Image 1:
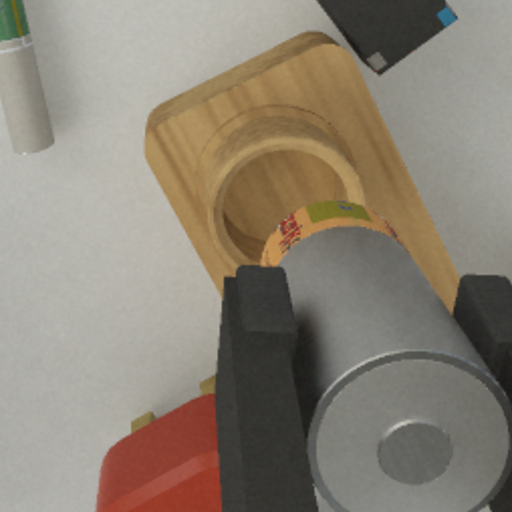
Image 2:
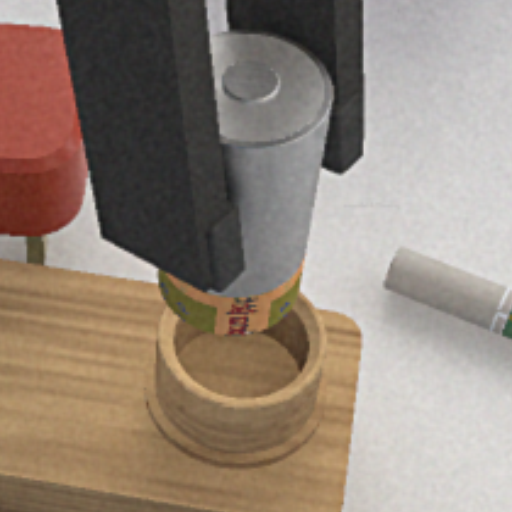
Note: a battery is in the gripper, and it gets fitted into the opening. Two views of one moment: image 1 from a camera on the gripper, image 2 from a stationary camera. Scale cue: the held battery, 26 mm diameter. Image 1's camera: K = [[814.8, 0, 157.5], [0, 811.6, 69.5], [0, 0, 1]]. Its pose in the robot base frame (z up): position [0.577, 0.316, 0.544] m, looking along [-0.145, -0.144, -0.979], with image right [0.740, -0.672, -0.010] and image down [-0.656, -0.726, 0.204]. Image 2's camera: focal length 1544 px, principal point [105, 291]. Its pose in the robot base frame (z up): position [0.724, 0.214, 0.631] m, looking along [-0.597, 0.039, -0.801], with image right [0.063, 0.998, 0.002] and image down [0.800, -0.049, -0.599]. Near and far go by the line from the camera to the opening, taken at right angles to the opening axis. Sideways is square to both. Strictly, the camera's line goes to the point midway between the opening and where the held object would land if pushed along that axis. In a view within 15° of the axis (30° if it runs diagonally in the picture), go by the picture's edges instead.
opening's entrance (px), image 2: [241, 335]
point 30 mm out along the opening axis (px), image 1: [312, 278]
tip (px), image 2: [228, 278]
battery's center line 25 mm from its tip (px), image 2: [238, 189]
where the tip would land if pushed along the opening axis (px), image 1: [310, 220]
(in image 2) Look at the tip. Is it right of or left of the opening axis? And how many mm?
3.8 mm left
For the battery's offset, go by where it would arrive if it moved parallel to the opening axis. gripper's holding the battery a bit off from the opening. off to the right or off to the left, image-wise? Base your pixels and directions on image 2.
to the left
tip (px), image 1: [331, 266]
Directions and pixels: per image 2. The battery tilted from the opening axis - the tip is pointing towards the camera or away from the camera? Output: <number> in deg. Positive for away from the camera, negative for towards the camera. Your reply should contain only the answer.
0.0
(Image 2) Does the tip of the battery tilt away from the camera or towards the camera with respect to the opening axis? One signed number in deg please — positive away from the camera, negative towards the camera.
0.0
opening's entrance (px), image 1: [287, 213]
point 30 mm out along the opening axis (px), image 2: [254, 239]
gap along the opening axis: 22.1 mm
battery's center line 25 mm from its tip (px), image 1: [364, 339]
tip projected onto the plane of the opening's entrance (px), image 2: [221, 347]
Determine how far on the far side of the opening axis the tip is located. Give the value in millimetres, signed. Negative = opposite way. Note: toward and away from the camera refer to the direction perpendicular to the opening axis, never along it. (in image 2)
-3.5
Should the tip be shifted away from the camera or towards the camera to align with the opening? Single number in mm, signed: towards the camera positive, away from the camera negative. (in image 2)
-3.5
